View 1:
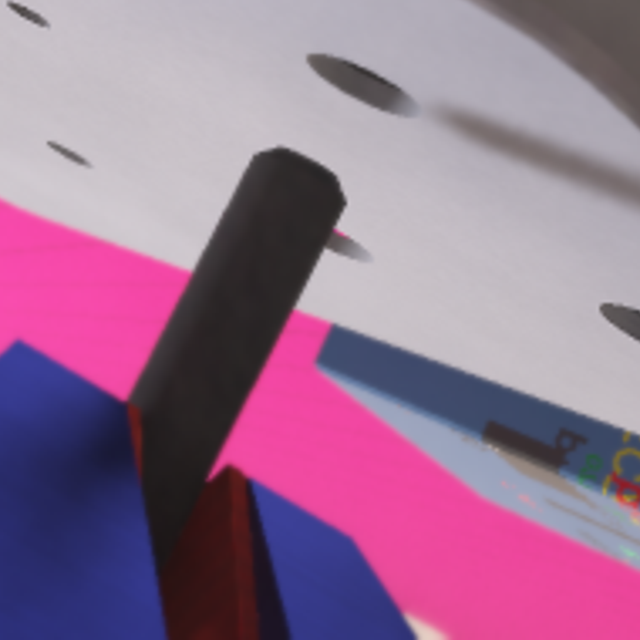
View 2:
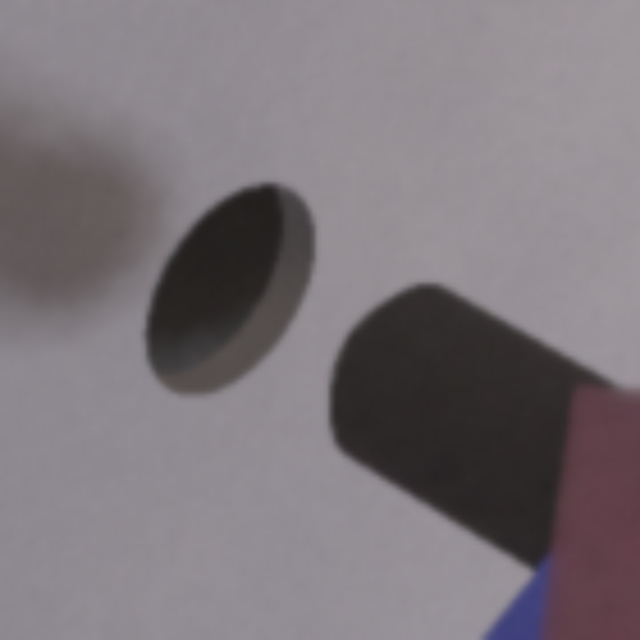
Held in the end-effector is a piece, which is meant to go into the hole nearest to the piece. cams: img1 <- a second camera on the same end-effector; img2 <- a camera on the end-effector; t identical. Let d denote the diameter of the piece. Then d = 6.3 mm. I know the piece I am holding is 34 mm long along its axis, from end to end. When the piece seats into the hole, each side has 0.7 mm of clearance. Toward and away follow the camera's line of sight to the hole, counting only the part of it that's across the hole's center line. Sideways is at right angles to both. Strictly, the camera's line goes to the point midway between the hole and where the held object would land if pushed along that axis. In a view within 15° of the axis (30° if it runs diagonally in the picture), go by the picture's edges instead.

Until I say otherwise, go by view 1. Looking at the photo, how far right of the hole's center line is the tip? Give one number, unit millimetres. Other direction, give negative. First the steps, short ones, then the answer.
Tip at (307, 163), hole at (363, 85)
Gap along the axis ≈ 5.8 mm
Pushed straight in, it lands at (348, 81)
Its miss has a component of 15.5 px left
Scale that way ≈ 16.57 px/mm
Offset = 15.5 / 16.57 = 0.9 mm
=> -0.9

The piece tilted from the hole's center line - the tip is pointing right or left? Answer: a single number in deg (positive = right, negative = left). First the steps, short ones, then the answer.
Tip at (307, 163)
20 mm back along its center line: (154, 463)
If it were straight, that would be at (157, 465)
The difference has a component of 3.8 px left
At about 17.52 px/mm, that's 3.8 / 17.52 = 0.2 mm
Its rear end leans asin(0.2 / 20) = 1° that way, so its tip points right
=> 1

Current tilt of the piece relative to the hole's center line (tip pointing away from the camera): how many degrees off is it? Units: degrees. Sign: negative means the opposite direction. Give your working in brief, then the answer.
If it were straight, the piece would be seen about 78° from end-on
It's seen about 80° from end-on
Its rear end leans 80 - 78 = 2° away from the camera, so its tip points towards the camera
=> -2

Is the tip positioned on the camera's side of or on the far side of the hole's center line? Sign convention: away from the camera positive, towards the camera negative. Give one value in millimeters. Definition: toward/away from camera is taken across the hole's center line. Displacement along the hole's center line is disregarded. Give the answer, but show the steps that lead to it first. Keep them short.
View 1: tip at (307, 163), hole at (363, 85)
View 2: tip at (374, 358), hole at (232, 289)
Let g be the gap along the axis, d the offset away from view 1's camera, and s the offset to the right in view 1
s ≈ -0.9 mm
In view 1 it looks 5.8 mm out along the axis: 0.97 g + 0.25 d = 5.8
In view 2 it looks -0.6 mm across the axis (down is positive): -0.97 d - 0.24 s = -0.6
Solving: g = 5.8 mm, d = 0.8 mm
=> 0.8
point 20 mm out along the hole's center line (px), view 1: (217, 381)
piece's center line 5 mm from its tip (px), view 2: (483, 422)
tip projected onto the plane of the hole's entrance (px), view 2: (258, 285)

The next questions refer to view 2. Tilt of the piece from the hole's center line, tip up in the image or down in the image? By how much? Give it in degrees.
down, 1 degree
